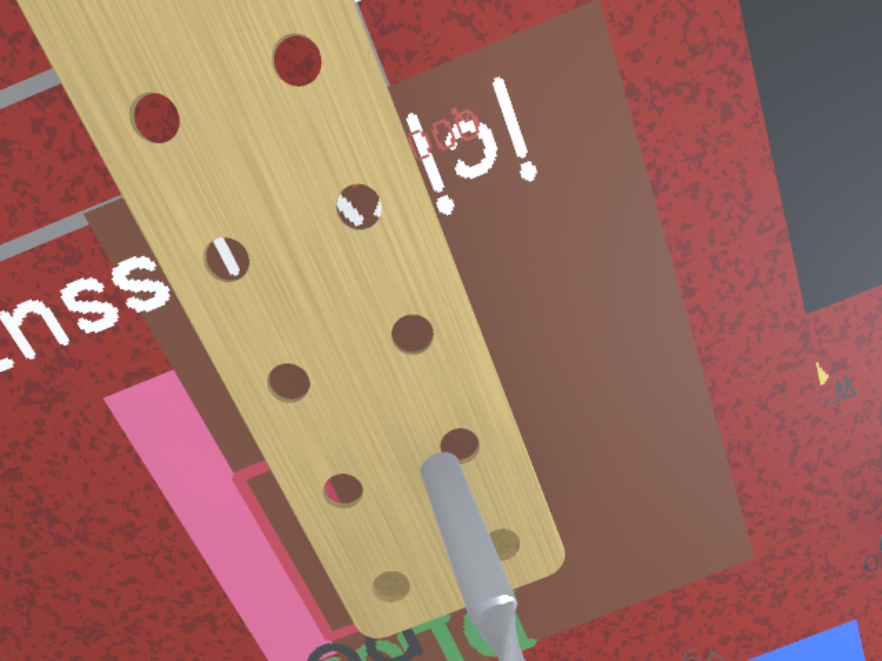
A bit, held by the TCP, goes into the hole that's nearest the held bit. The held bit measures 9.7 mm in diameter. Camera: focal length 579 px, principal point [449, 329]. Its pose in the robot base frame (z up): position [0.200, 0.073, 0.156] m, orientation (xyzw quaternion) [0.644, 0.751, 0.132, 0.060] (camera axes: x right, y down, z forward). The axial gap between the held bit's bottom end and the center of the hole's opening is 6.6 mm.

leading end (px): [438, 464]
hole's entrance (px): [459, 446]
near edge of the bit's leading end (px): [437, 453]
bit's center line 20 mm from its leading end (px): [463, 530]
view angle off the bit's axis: 49°
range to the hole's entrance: 15.2 cm
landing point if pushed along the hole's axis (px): [436, 451]
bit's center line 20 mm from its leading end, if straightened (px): [444, 510]
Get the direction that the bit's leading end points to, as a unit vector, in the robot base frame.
[-0.26, -0.26, -0.93]
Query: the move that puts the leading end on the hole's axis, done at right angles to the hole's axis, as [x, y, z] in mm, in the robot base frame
[-2.1, 5.6, 0.0]
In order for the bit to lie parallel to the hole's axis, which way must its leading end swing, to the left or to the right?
right
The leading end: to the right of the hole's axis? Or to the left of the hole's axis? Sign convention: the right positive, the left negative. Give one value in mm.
-6.0
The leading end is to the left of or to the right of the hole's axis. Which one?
left
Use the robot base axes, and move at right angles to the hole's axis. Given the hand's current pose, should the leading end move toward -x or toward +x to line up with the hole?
-x
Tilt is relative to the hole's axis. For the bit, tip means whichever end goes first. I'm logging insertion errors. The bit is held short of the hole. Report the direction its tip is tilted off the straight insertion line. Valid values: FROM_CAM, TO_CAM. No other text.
TO_CAM
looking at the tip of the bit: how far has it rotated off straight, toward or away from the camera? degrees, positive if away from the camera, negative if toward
-19°
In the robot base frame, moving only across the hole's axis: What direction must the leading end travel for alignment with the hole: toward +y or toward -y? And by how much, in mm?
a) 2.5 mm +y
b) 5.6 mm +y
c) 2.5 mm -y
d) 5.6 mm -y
b
